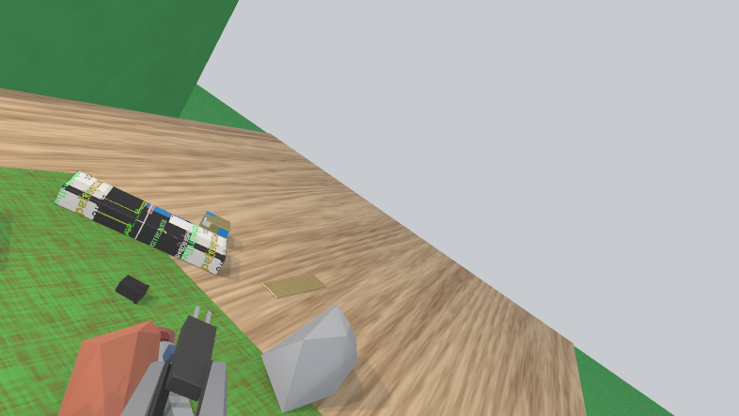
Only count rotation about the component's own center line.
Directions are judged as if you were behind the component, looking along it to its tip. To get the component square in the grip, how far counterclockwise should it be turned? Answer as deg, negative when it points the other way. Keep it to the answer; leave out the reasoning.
30
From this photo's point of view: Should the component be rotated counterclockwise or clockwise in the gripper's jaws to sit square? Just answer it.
Counterclockwise
